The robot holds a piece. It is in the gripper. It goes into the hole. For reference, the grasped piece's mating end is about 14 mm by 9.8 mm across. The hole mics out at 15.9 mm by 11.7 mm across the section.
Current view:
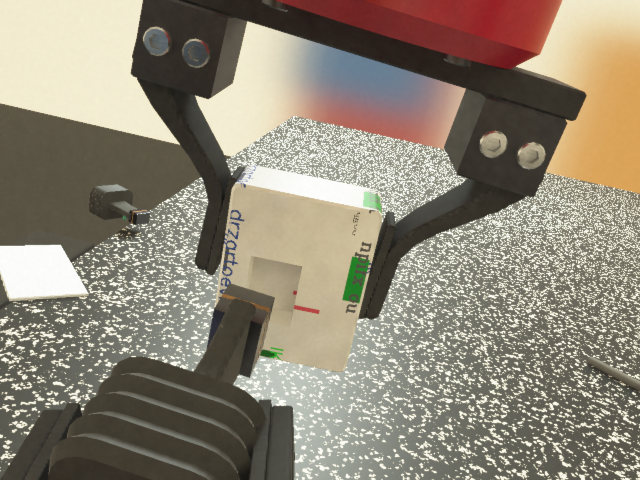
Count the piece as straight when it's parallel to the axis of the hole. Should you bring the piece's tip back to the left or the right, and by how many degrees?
The left, 4.7°

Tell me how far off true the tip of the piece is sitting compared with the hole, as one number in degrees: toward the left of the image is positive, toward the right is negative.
-4.7°

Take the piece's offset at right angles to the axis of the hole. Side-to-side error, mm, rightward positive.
-3 mm

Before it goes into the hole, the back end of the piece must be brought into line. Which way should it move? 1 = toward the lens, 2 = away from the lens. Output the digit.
1

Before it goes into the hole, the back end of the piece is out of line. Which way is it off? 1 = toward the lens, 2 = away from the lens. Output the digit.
2

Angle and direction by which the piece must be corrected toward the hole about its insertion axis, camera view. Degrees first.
3.5° counterclockwise

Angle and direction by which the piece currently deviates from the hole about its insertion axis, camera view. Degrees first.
3.5° clockwise

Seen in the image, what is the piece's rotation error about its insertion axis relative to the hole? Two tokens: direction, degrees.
clockwise 3.5

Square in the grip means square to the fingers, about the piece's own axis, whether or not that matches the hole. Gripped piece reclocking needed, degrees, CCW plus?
+14.2°
